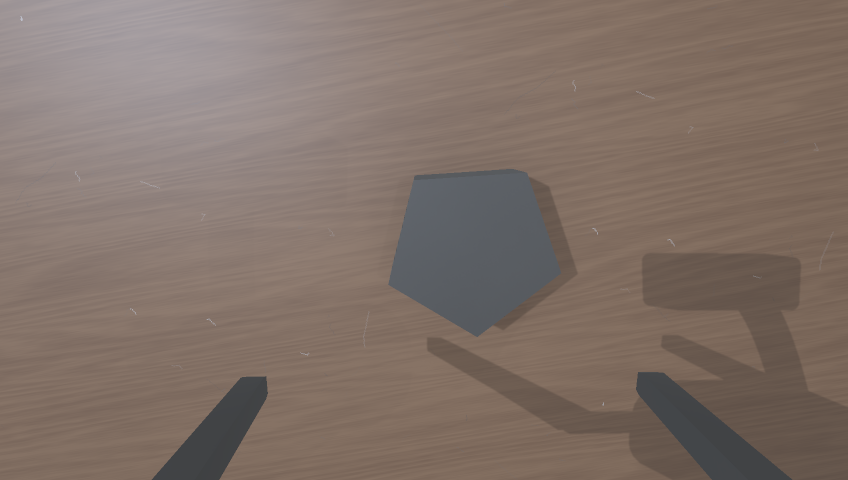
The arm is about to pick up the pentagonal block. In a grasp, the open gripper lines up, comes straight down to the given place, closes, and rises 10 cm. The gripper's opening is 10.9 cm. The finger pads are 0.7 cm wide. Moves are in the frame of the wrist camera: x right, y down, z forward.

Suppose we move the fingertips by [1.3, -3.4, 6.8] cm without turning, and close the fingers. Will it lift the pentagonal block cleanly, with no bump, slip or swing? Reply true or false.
true
